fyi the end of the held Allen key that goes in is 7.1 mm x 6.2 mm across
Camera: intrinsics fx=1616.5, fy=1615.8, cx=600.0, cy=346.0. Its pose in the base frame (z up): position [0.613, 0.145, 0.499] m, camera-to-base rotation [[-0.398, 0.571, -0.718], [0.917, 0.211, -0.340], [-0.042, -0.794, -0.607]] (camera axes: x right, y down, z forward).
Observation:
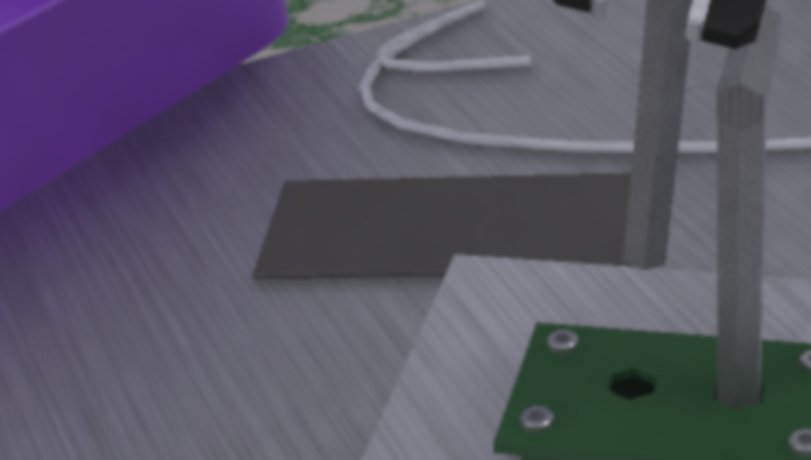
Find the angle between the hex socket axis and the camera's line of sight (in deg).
51

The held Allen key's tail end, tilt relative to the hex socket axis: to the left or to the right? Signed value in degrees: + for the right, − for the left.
6

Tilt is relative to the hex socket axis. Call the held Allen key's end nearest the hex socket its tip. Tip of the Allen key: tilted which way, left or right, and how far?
6° to the left

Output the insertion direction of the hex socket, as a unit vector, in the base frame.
[0.00, 0.00, -1.00]

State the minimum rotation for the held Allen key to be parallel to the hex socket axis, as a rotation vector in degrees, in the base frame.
[6, 1, 0]

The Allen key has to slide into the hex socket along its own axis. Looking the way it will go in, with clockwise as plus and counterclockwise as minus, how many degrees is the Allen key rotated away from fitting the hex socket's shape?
-7°

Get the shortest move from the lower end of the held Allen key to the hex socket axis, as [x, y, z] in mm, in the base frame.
[3.4, -1.2, 0.0]

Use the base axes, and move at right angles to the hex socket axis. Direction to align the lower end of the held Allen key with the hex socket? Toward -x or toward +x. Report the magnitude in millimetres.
3.4 mm +x

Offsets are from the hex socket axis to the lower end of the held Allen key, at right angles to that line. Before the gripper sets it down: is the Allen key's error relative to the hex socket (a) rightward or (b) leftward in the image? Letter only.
a

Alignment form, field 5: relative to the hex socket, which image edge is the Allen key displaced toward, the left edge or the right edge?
Right edge

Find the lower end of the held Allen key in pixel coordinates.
(644, 258)

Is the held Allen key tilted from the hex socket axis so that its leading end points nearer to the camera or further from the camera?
Further

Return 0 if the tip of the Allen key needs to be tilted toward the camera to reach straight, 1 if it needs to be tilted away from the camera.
0

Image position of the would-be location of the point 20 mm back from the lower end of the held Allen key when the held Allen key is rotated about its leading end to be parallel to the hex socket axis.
(640, 138)

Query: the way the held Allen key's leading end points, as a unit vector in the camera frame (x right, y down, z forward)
[-0.06, 0.77, 0.63]

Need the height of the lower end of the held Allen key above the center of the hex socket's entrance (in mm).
21.1

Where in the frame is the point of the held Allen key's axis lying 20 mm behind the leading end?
(656, 141)

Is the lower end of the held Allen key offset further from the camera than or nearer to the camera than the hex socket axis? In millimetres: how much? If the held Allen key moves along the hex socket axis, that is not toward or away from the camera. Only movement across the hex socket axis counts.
2.6 mm further

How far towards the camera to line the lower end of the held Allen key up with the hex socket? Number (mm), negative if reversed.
2.6

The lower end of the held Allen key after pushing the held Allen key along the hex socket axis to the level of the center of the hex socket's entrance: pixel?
(648, 371)

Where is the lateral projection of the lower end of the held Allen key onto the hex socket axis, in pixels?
(628, 269)

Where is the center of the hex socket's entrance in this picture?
(632, 382)

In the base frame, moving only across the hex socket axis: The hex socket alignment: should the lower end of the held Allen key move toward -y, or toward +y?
-y
